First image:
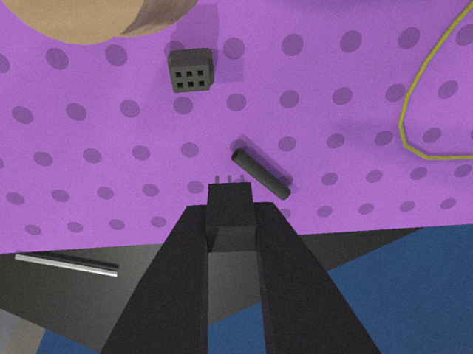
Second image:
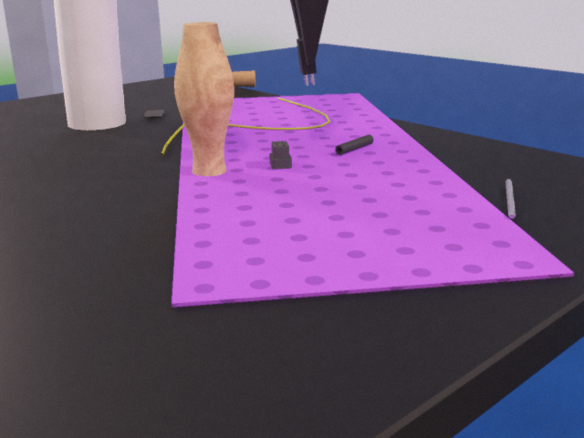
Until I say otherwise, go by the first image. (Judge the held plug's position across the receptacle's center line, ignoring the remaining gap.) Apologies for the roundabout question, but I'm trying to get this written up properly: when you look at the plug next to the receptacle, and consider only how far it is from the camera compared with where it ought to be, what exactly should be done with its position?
Move it closer to the camera
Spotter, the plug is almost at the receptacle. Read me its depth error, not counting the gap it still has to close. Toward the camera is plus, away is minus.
-25 mm
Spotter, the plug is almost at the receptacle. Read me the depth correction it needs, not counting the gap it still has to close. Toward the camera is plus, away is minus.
+25 mm
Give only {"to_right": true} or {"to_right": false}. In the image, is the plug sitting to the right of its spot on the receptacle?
{"to_right": true}
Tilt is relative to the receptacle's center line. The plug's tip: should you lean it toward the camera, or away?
toward
